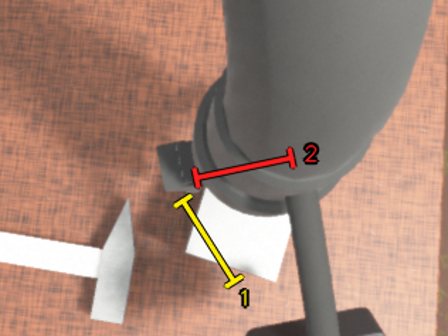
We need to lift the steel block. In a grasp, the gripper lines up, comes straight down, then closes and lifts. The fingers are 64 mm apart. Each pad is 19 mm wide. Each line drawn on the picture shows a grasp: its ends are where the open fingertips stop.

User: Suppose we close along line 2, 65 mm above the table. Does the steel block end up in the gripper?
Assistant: No.
